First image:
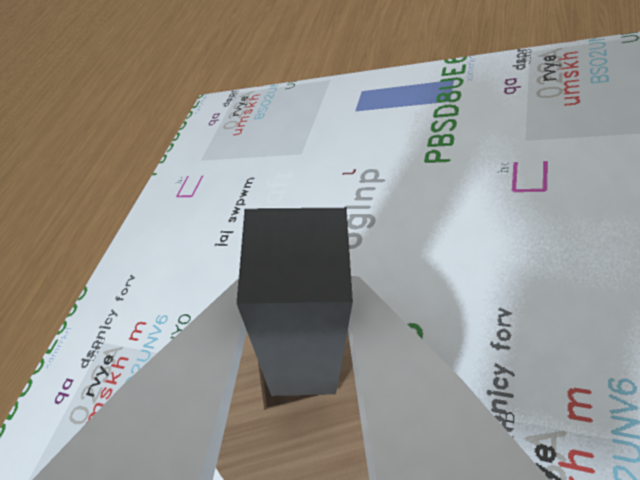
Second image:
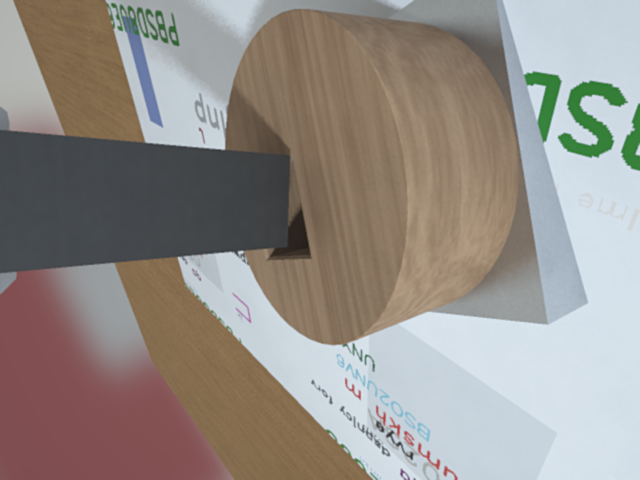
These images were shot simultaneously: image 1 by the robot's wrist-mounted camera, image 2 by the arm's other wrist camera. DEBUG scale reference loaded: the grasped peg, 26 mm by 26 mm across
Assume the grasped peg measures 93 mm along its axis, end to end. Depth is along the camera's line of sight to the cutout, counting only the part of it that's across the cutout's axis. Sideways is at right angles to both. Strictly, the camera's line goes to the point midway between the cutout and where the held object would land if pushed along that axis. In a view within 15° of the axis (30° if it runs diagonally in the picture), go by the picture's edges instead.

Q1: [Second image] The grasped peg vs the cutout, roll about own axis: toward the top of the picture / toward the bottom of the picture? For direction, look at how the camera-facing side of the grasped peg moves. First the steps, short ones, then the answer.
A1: Across its tip, its midline runs from (261, 241) to (263, 155)
Matched to the cutout, that would run from (266, 241) to (258, 156)
So it's rolled about 12° toward the bottom of the picture
Final answer: Down
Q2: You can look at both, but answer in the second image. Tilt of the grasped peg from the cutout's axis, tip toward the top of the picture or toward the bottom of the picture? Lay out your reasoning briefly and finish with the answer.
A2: Tip at (262, 199)
50 mm back along its center line: (82, 198)
If it were straight, that would be at (79, 226)
The difference has a component of 25.5 px toward the top of the picture
At about 4.27 px/mm, that's 25.5 / 4.27 = 6.0 mm
Its tail end leans asin(6.0 / 50) = 7° that way, so its tip points toward the bottom of the picture
Final answer: Down
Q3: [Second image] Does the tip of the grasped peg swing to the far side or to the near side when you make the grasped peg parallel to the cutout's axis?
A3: Near side
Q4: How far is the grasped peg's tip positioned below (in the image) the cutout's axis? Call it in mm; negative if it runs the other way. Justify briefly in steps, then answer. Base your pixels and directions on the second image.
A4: Tip at (262, 199), cutout at (277, 213)
Gap along the axis ≈ 5.7 mm
Pushed straight in, it lands at (278, 196)
Its miss has a component of 16.2 px toward the top of the picture
Scale that way ≈ 3.18 px/mm
Offset = 16.2 / 3.18 = 5.1 mm
Final answer: -5.1
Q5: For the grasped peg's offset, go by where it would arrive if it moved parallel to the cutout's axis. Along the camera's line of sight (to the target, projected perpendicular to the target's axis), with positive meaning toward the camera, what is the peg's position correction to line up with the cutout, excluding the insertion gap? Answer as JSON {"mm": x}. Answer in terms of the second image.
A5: {"mm": -2.1}
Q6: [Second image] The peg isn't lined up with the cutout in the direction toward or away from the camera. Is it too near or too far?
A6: Too near
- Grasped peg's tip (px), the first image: (303, 362)
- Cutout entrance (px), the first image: (293, 366)
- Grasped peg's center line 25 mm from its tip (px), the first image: (302, 343)
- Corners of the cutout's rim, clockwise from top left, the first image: (257, 345), (318, 329), (332, 389), (266, 407)
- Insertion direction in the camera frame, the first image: [0.14, 0.63, 0.77]
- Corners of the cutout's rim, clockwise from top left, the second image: (250, 177), (291, 160), (309, 255), (266, 257)
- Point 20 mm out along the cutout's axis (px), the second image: (218, 223)
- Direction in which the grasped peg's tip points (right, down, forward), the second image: [0.73, -0.06, 0.68]
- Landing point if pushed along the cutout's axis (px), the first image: (305, 368)
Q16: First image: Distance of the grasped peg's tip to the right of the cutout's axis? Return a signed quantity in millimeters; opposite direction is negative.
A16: +4.5
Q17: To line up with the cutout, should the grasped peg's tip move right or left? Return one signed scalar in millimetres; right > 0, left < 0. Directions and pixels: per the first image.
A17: -4.5
